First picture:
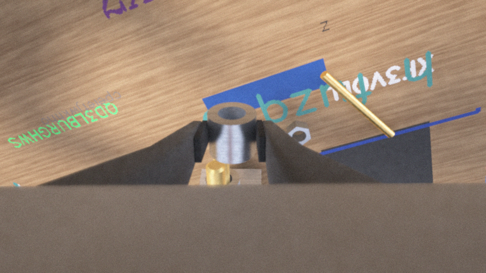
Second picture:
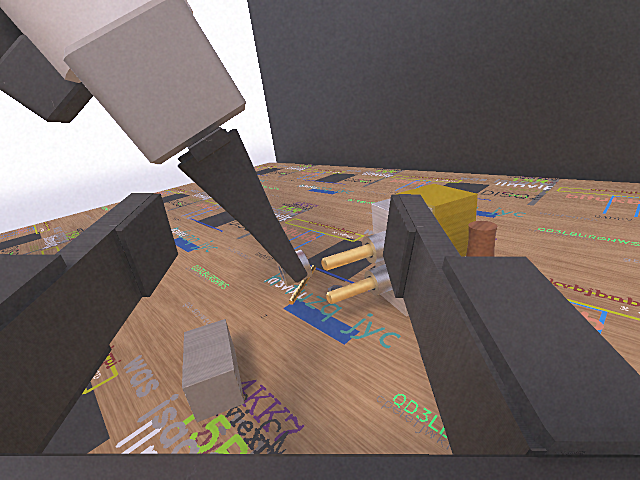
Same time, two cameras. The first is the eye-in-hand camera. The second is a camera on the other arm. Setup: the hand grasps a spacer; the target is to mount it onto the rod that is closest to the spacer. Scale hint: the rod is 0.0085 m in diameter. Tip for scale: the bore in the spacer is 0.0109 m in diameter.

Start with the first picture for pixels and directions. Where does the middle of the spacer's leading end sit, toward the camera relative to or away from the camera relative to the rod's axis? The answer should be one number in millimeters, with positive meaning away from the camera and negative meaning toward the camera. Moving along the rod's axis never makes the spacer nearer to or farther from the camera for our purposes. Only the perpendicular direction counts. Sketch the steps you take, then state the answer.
The first picture: leading end at (232, 150), rod at (215, 165)
The second picture: leading end at (306, 262), rod at (323, 264)
Let g be the gap along the axis, d the offset away from the first picture's camera, and s the offset to the right in the first picture
s ≈ 7.6 mm
In the first picture it looks 5.3 mm out along the axis: 0.74 g + 0.67 d - 0.02 s = 5.3
In the second picture it looks -4.8 mm across the axis (down is positive): 0.91 d - 0.41 s = -4.8
Solving: g = 9.0 mm, d = -1.9 mm
So: -1.9
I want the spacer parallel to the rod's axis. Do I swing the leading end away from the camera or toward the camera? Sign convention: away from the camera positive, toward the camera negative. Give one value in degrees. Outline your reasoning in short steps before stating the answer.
If it were straight, the spacer would be seen about 50° from end-on
It's seen about 56° from end-on
Its rear end leans 56 - 50 = 6° away from the camera, so its leading end points toward the camera
So: +6
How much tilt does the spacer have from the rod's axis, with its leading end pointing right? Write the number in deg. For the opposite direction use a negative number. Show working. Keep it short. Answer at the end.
Leading end at (232, 150)
10 mm back along its center line: (232, 129)
If it were straight, that would be at (231, 131)
The difference has a component of 0.4 px right
At about 2.54 px/mm, that's 0.4 / 2.54 = 0.2 mm
Its rear end leans asin(0.2 / 10) = 1° that way, so its leading end points left
So: -1
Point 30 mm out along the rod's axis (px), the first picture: (210, 106)
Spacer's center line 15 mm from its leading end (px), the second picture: (285, 271)
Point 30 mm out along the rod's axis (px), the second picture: (279, 279)
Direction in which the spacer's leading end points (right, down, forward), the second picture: [0.89, -0.36, 0.27]
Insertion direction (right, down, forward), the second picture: [0.91, -0.27, 0.32]
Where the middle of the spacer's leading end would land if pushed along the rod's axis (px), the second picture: (318, 258)
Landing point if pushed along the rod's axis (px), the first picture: (233, 167)
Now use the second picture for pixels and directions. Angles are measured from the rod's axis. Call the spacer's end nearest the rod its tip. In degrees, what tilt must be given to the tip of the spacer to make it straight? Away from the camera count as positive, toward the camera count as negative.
+3°
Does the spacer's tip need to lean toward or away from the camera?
It needs to lean away from the camera.
